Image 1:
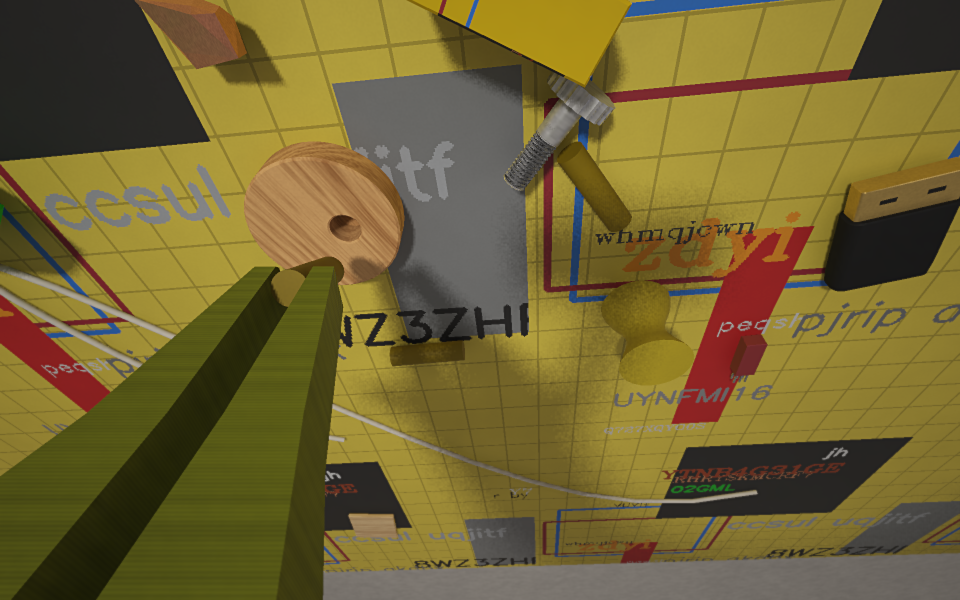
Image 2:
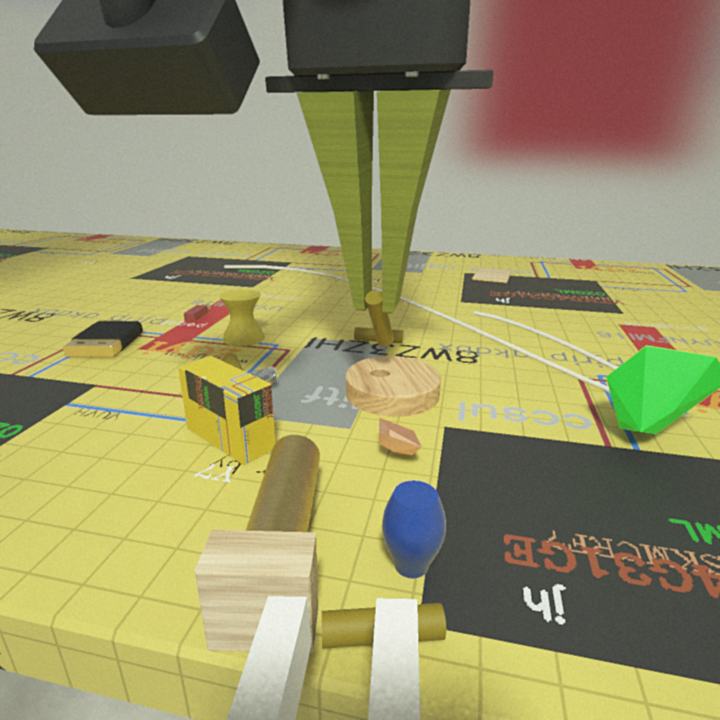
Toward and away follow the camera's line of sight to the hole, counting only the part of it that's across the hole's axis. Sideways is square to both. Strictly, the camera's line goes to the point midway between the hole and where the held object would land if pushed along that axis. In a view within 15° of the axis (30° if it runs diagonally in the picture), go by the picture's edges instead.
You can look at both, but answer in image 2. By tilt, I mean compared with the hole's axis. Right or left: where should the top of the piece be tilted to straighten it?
right

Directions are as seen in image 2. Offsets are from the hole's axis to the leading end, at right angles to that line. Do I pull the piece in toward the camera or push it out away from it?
Pull it in toward the camera, 2.4 mm.

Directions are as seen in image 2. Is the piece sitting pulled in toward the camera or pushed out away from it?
Pushed out away from the camera, 2.4 mm.

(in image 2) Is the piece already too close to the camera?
No

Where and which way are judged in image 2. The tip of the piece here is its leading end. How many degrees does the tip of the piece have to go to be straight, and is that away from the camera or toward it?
31°, toward the camera

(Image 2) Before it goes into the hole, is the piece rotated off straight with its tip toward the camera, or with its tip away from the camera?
It's rotated with its tip away from the camera.

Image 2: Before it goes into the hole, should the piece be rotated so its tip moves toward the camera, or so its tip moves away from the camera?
It should be rotated so its tip moves toward the camera.

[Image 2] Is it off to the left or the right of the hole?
right
